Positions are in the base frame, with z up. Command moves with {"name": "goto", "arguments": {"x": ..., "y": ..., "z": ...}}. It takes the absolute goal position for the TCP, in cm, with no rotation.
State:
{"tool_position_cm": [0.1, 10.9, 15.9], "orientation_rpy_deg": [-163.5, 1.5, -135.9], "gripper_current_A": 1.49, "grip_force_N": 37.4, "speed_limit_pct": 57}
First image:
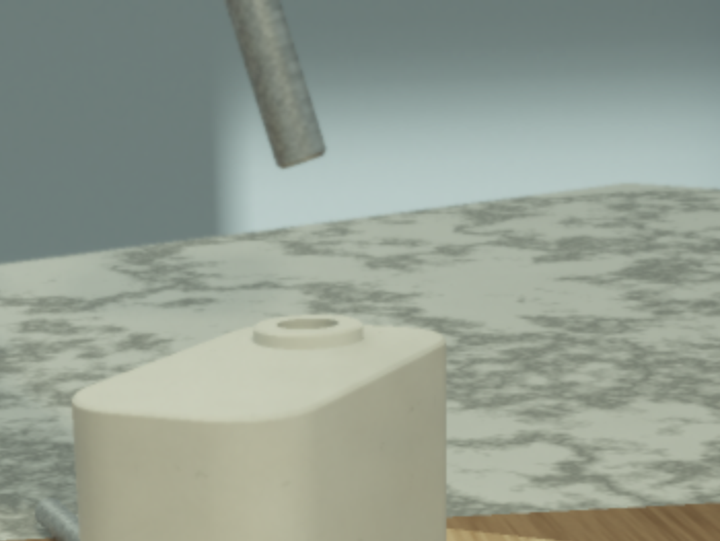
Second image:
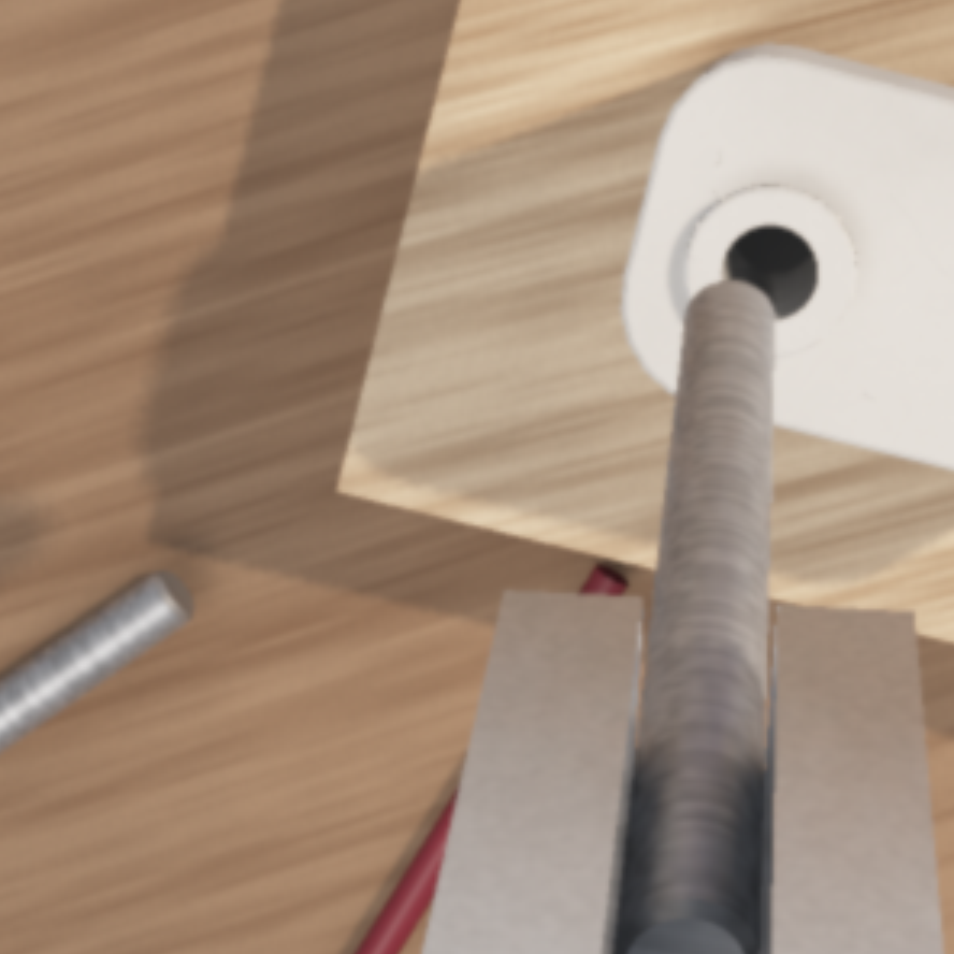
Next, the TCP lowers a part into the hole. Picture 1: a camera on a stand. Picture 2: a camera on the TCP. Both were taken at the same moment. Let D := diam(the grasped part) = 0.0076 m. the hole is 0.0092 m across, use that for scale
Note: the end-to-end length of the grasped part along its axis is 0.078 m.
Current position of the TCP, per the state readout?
[0.1, 10.9, 15.9]

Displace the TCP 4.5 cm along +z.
{"name": "goto", "arguments": {"x": 0.1, "y": 10.9, "z": 20.4}}
